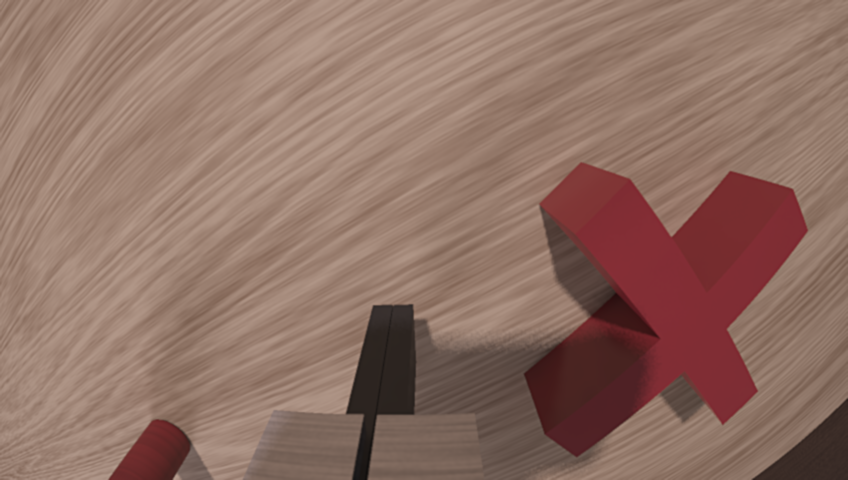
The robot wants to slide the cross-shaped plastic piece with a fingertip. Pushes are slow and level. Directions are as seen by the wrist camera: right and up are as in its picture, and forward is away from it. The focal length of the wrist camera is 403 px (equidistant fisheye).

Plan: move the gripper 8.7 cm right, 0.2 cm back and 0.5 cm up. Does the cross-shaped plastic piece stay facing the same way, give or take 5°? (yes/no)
yes
